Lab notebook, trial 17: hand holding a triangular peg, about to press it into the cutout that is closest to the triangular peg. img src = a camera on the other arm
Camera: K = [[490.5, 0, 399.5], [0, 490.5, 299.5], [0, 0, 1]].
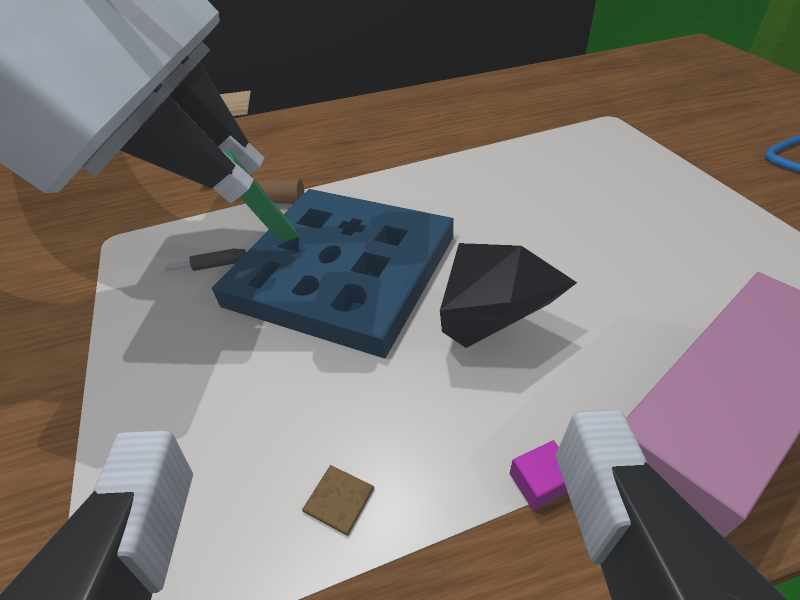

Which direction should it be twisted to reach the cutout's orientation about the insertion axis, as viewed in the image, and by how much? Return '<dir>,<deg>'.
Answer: clockwise,20

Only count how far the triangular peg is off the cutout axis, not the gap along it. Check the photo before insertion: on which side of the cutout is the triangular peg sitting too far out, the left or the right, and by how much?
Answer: The right, 2 mm

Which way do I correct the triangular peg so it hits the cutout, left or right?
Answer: left

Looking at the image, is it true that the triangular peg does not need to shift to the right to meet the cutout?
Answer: Yes

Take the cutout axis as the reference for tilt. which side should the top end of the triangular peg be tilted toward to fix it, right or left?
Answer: right

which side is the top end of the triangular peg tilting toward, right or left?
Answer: left

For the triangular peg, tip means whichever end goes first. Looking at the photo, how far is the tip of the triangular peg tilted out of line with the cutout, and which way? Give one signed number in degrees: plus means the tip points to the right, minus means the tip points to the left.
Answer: 21°

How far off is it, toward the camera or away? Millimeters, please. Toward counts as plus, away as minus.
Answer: +5 mm

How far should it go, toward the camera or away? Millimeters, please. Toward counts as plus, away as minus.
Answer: -5 mm

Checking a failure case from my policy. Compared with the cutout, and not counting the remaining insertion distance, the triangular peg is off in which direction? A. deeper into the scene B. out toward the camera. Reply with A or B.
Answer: B
